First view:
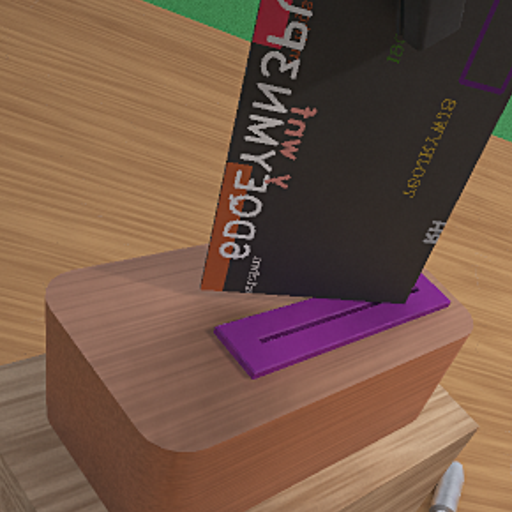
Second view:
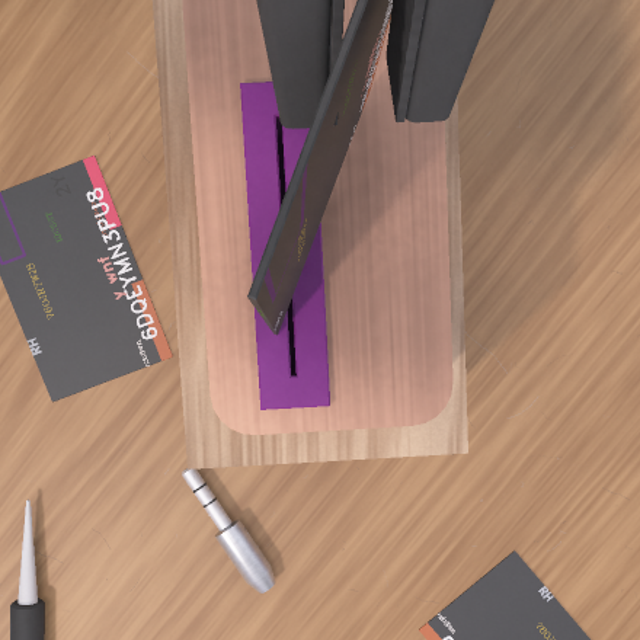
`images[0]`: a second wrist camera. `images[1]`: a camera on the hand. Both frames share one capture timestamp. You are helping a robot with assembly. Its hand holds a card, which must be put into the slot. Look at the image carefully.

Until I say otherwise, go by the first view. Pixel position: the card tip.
(310, 296)

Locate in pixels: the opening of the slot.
(347, 311)

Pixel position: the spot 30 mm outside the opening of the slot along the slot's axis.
(390, 213)

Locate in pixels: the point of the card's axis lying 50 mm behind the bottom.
(379, 109)

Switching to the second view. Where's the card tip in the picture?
(321, 215)

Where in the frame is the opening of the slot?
(286, 248)

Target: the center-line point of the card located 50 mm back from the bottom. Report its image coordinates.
(334, 139)

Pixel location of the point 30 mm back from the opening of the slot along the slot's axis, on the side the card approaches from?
(284, 219)

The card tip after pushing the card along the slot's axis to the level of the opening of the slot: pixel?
(321, 215)

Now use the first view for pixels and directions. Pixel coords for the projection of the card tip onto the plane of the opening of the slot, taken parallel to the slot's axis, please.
(309, 297)

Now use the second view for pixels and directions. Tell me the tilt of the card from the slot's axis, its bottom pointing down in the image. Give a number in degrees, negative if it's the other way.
0

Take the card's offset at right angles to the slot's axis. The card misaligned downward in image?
No

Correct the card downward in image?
Yes

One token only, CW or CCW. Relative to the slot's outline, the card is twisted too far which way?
CW

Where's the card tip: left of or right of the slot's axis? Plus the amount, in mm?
right, 7.4 mm

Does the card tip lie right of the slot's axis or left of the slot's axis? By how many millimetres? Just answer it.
right, 7.4 mm

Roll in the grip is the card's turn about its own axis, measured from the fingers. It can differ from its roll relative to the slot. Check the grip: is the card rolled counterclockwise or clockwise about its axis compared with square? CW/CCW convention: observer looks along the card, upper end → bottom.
clockwise

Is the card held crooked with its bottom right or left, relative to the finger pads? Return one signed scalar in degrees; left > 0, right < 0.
-1

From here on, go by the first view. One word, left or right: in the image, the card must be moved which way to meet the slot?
right

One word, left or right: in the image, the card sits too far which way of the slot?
left
